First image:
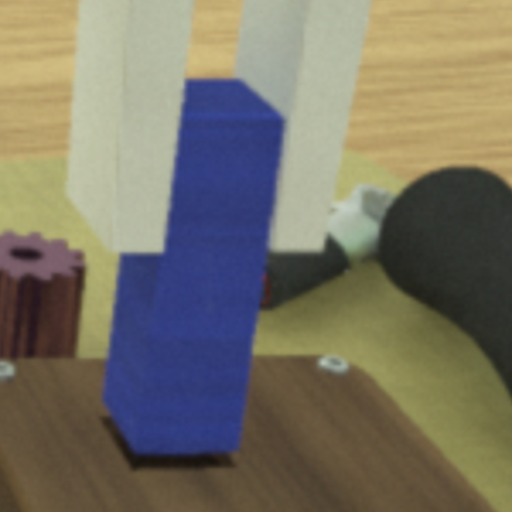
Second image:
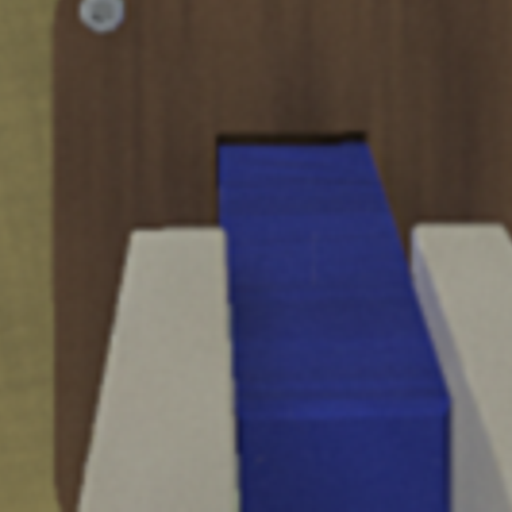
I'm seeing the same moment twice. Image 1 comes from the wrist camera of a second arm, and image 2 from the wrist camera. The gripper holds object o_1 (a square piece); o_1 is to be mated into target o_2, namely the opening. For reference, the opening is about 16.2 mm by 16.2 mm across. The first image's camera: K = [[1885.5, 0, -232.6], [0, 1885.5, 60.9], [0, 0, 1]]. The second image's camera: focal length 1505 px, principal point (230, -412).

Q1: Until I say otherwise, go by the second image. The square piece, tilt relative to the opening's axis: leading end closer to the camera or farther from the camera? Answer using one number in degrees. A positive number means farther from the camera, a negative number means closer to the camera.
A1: +0.2
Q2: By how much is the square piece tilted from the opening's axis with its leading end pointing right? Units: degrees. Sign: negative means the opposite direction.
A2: 0.0
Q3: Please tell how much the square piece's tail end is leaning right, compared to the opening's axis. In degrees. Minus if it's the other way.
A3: 0.0
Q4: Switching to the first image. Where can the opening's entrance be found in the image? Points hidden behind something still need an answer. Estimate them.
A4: (166, 441)
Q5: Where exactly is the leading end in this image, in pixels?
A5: (168, 429)
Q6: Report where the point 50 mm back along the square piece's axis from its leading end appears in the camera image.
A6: (209, 115)
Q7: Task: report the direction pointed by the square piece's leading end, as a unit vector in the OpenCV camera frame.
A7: [-0.05, 0.95, 0.31]
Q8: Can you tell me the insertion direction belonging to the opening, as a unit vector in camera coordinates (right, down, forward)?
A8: [-0.05, 0.95, 0.31]
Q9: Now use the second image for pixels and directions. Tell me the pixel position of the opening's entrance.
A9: (292, 208)
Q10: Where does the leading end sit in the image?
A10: (293, 218)
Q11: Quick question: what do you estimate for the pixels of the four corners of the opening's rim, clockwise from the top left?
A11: (216, 133), (367, 131), (368, 283), (217, 286)
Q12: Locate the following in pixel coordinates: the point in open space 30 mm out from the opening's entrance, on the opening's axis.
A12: (315, 345)
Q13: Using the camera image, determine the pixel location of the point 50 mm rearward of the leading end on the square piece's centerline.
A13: (339, 494)
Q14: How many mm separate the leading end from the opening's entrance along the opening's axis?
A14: 2.1 mm
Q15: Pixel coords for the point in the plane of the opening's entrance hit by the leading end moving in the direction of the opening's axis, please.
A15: (292, 210)
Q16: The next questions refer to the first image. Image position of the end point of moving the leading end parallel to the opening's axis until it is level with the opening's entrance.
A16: (166, 441)
